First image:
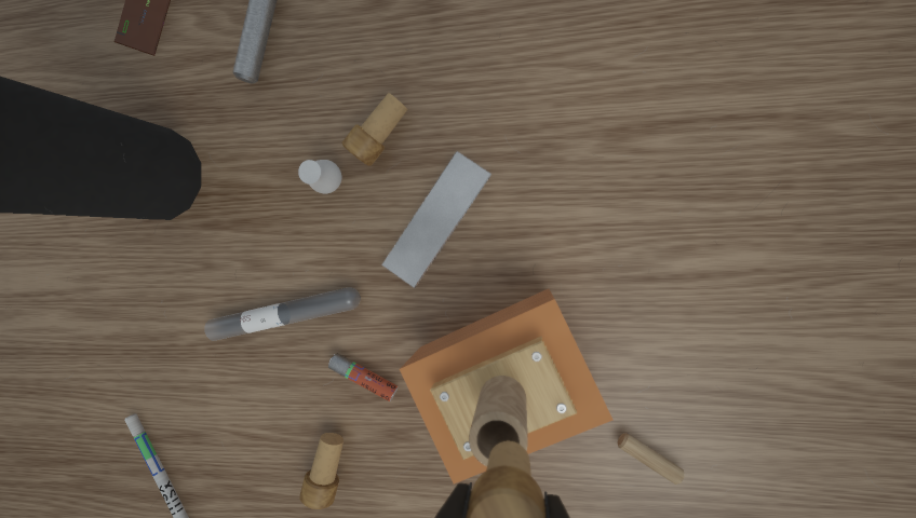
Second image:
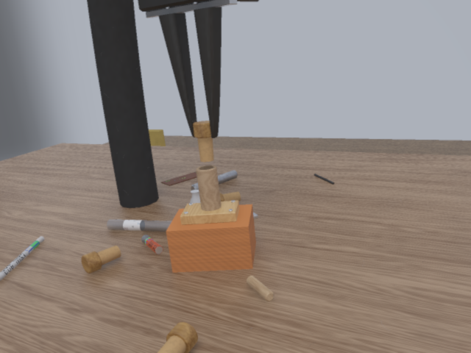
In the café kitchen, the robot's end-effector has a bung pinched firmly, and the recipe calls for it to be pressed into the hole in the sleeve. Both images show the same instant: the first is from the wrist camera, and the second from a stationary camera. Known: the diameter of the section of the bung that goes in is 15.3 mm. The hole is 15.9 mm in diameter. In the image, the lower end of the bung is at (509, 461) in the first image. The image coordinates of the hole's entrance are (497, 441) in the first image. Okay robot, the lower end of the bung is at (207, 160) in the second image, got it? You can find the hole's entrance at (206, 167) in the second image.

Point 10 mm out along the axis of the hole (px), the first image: (496, 453)
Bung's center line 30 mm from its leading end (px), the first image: (506, 508)
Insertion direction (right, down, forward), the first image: [0.14, -0.04, 0.99]
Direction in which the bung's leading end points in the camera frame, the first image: [0.14, 0.00, 0.99]
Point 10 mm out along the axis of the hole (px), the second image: (205, 158)
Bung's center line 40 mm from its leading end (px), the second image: (203, 122)
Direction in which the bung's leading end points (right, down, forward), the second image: [0.08, 0.96, 0.25]
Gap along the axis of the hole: 9.2 mm
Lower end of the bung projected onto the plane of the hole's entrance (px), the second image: (208, 168)
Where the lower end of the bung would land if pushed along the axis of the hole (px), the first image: (510, 449)
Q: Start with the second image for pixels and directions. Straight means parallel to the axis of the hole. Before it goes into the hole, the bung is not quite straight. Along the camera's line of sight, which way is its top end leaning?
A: Away from the camera
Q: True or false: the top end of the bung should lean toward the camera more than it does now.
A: True
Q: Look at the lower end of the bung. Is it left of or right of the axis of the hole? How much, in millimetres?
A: Right, 2.0 mm
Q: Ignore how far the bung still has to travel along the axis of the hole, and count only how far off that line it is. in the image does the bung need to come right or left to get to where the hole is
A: left
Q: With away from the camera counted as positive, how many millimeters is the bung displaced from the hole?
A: -4.9 mm
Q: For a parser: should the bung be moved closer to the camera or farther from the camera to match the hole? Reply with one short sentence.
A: It should be moved farther from the camera.
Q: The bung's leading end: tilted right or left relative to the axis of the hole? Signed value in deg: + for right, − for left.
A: -1.4
